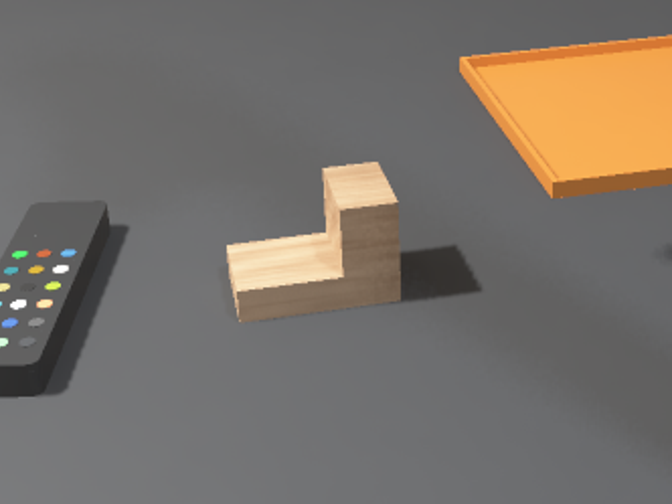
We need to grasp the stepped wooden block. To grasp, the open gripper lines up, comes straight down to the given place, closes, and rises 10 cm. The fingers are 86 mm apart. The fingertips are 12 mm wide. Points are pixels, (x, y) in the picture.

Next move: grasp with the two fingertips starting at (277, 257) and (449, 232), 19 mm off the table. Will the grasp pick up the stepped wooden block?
Yes
